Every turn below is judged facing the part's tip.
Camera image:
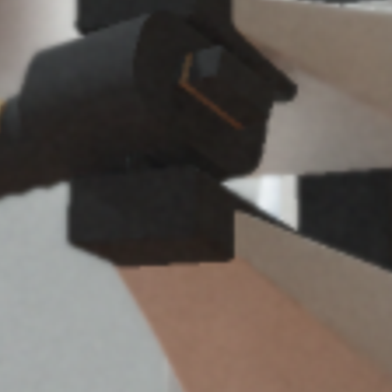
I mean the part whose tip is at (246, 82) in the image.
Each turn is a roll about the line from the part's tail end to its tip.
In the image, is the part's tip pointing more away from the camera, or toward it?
Toward
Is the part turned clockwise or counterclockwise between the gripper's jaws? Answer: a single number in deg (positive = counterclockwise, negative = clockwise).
-17
